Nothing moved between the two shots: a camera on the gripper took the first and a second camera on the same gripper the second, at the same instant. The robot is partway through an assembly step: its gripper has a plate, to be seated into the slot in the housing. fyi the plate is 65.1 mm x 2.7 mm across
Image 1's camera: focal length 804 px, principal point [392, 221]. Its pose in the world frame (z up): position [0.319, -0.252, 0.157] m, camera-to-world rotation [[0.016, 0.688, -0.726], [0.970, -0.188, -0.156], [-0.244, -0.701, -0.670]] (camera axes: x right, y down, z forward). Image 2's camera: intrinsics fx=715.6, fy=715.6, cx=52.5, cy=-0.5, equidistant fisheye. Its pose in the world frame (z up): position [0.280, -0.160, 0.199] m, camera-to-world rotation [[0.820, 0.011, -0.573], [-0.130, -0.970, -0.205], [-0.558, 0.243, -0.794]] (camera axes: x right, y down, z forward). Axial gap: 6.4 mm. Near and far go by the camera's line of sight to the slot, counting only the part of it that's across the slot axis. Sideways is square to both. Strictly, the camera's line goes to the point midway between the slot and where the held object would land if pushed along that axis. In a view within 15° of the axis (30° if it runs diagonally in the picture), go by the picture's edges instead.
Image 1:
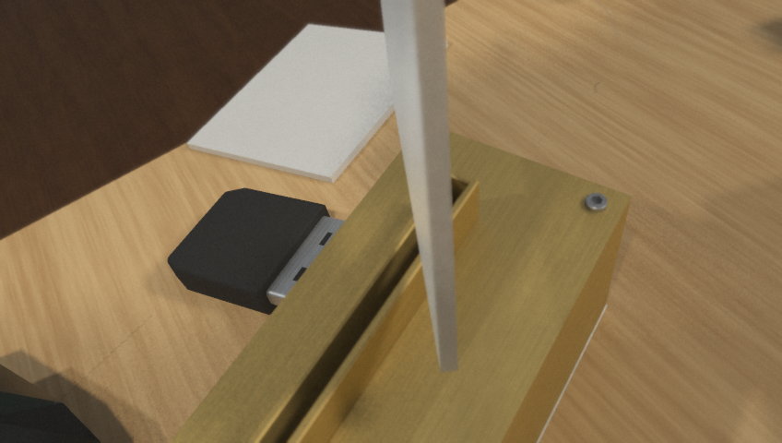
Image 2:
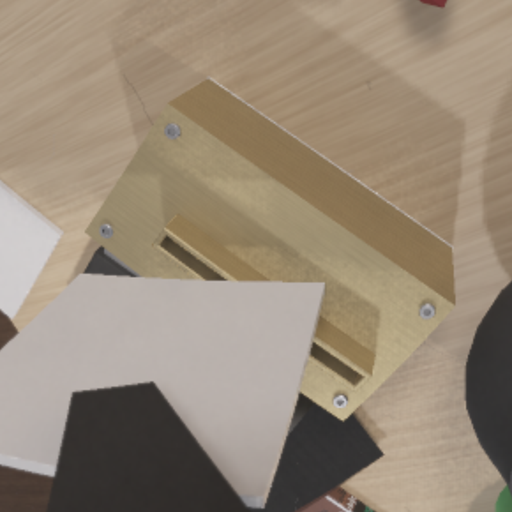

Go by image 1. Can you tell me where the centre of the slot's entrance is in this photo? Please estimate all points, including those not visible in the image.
[368, 305]

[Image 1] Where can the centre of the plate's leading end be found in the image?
[419, 206]

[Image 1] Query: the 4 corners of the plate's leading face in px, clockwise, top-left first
[390, 84], [403, 82], [458, 369], [440, 372]

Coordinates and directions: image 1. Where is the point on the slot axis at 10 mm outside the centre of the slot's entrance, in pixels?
[363, 270]

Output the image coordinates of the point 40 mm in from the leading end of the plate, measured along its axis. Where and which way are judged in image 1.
[403, 24]

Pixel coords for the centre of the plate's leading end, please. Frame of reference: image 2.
[197, 284]

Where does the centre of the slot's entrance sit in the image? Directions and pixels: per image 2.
[261, 313]

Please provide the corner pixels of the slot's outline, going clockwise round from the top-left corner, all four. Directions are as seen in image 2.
[165, 236], [363, 377], [354, 386], [158, 246]

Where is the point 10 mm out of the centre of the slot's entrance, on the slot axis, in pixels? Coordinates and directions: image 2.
[252, 332]

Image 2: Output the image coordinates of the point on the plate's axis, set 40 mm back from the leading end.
[144, 366]

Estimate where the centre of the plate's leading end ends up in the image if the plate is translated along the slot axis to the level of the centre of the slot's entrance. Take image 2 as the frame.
[204, 274]

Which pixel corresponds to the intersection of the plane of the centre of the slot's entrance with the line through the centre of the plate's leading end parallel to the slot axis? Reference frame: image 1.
[420, 230]

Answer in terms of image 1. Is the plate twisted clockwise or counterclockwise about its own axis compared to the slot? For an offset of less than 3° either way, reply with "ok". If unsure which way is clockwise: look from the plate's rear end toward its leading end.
Counterclockwise

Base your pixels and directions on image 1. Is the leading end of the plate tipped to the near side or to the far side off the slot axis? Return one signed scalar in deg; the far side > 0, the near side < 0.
2.1

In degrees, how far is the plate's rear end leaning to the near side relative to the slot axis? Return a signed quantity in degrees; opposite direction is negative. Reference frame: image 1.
2.1

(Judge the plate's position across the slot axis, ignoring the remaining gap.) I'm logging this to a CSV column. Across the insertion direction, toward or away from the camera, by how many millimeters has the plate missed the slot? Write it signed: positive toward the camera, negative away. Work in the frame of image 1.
-15.4

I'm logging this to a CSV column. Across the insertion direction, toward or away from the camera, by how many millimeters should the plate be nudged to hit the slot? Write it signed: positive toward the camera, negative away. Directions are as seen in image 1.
15.4

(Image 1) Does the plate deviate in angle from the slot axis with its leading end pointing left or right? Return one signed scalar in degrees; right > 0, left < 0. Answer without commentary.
1.1
